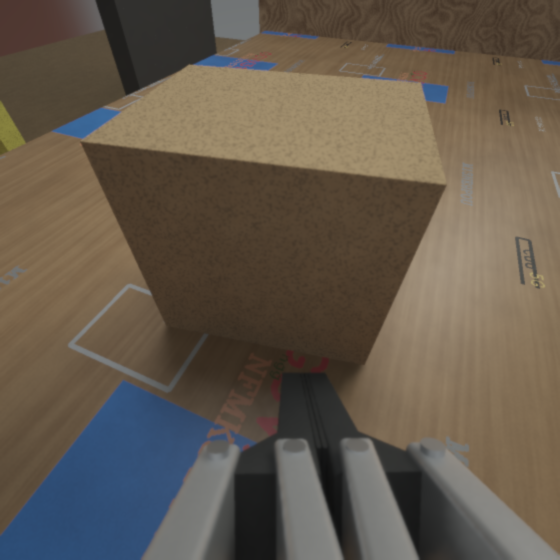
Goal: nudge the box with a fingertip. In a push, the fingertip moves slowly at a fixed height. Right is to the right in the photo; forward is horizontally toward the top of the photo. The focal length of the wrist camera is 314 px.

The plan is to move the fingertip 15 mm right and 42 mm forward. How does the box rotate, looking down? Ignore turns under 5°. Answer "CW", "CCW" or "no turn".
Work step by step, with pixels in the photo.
The push goes from (303, 398) to (332, 303).
In the photo, it goes mostly up.
The center of mass is at (278, 218). Projected to the push's height, it's at (278, 261).
The push's line passes right of the center of mass.
Pushing up, right of the center of mass, turns it counterclockwise.
Answer: CCW
